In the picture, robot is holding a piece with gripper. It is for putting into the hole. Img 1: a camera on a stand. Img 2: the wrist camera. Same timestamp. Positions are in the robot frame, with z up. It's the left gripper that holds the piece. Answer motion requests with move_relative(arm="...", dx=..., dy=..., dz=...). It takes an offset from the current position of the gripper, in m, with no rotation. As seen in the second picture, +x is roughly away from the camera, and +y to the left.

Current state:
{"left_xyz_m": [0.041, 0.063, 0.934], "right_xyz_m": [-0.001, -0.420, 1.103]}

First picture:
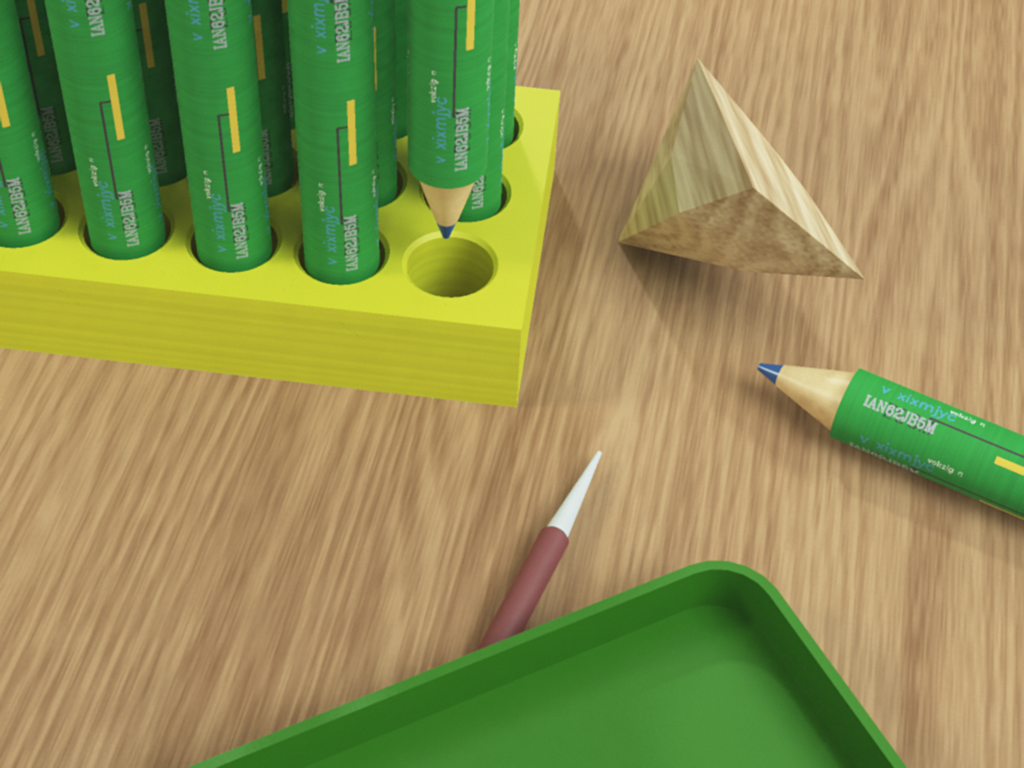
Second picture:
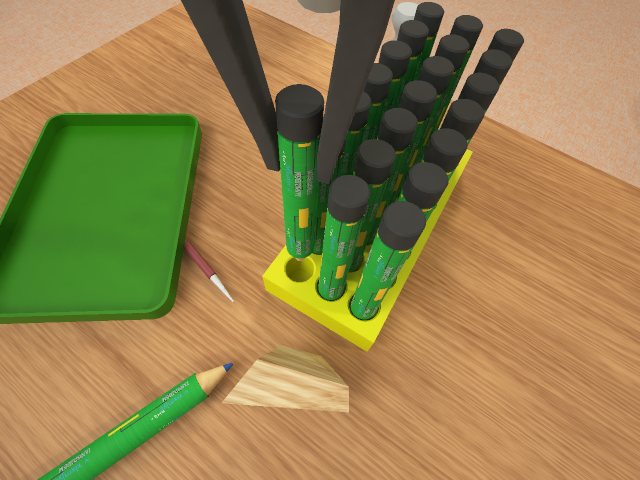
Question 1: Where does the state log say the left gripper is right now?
[0.041, 0.063, 0.934]
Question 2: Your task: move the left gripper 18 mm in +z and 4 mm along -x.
move_relative(arm="left", dx=-0.004, dy=0.000, dz=0.018)
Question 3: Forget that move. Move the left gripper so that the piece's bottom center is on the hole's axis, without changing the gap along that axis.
move_relative(arm="left", dx=-0.001, dy=0.000, dz=0.000)
